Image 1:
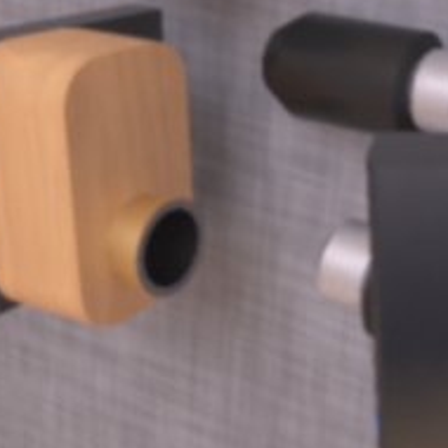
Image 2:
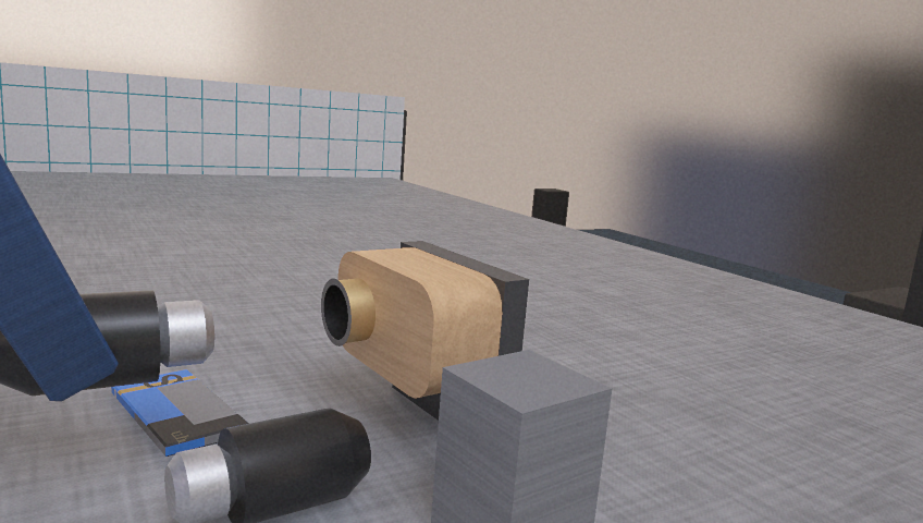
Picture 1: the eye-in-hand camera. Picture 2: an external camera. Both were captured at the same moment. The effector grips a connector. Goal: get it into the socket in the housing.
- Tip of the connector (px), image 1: (332, 256)
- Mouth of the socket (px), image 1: (172, 248)
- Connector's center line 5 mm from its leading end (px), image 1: (354, 263)
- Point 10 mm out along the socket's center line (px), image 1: (209, 257)
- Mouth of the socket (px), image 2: (335, 312)
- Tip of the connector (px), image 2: (210, 330)
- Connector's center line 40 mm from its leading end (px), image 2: (38, 345)
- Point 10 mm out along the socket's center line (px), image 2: (306, 315)
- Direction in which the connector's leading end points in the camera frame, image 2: [0.86, -0.03, 0.50]
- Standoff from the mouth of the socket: 41.6 mm
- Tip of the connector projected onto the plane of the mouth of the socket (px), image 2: (348, 313)
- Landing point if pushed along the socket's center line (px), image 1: (163, 214)

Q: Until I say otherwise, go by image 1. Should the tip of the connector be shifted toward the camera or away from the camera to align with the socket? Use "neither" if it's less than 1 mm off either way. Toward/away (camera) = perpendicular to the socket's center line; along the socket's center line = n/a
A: Away

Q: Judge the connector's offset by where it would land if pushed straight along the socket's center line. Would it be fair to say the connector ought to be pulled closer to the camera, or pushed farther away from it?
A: pushed

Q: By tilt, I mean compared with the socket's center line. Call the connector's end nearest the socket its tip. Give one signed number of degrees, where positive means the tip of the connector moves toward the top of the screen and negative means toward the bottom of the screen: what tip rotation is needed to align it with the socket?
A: -5

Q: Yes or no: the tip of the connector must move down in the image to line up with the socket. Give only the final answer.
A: Yes

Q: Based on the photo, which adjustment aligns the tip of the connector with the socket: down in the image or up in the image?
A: Down
